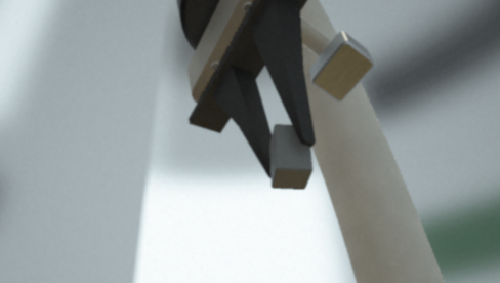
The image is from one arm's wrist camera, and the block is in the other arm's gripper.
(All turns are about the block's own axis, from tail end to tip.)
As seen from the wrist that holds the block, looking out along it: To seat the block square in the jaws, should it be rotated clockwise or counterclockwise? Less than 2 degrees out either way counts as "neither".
counterclockwise
